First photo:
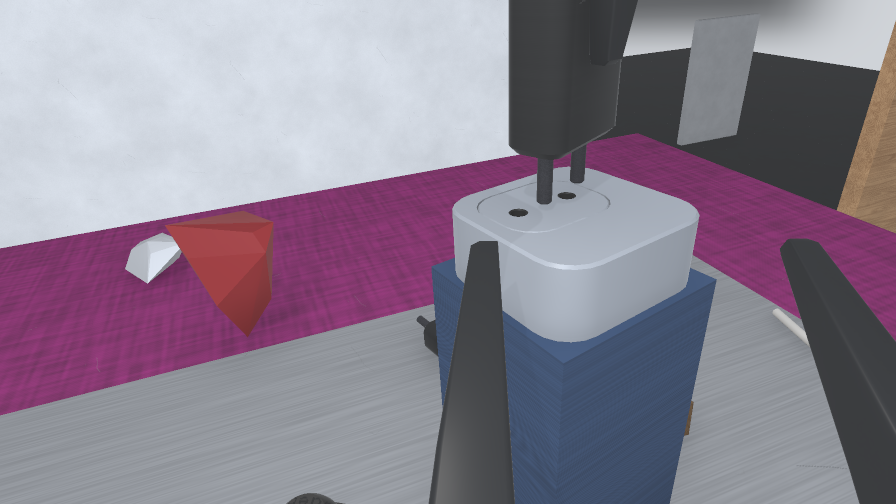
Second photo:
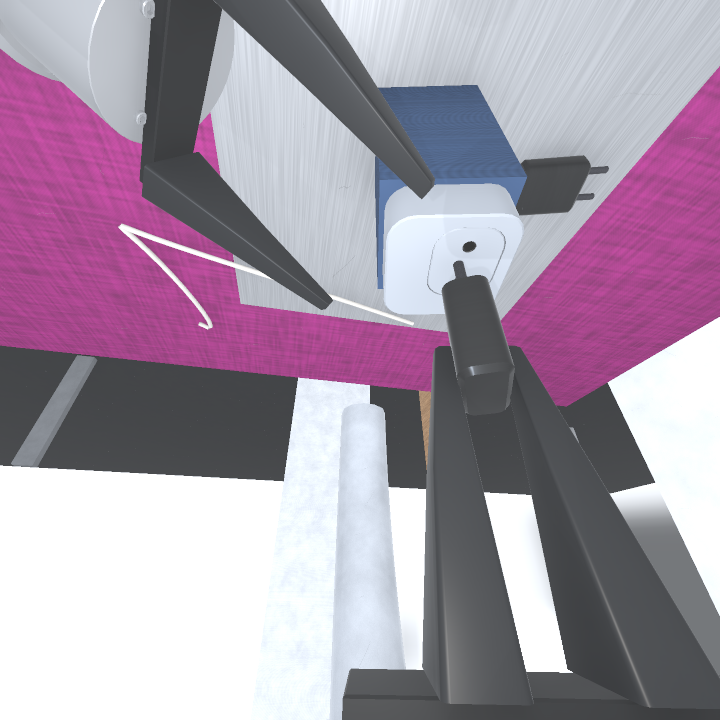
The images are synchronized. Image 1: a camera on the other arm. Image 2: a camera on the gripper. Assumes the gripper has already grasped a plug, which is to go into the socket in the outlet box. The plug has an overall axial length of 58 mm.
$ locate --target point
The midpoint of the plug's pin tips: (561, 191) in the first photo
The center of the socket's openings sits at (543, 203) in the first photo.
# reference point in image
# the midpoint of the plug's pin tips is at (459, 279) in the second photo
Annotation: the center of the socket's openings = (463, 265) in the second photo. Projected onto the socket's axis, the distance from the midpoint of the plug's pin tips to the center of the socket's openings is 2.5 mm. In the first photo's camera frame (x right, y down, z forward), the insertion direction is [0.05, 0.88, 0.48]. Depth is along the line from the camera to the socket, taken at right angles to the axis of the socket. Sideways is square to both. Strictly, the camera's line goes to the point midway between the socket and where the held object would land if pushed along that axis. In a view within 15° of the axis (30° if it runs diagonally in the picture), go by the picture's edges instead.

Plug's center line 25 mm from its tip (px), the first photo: (565, 106)
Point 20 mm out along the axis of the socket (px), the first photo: (545, 137)
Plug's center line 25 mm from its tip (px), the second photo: (469, 322)
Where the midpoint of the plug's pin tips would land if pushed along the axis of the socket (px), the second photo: (458, 275)
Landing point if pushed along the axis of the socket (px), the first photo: (560, 199)
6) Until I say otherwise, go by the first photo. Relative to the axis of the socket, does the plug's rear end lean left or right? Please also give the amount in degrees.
0°
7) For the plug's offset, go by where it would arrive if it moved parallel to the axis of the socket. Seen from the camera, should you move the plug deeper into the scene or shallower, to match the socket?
Shallower
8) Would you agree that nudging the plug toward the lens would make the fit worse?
No
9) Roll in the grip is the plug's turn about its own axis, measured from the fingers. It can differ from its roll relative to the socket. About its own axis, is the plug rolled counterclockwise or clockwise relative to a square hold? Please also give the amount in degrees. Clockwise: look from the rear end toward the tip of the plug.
16° counterclockwise
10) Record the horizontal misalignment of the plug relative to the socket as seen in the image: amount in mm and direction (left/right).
5.1 mm right
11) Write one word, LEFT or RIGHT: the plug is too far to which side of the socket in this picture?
RIGHT
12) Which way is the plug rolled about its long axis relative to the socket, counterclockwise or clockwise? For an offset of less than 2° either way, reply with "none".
Counterclockwise
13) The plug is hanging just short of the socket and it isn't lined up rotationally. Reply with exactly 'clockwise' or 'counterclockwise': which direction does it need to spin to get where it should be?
clockwise
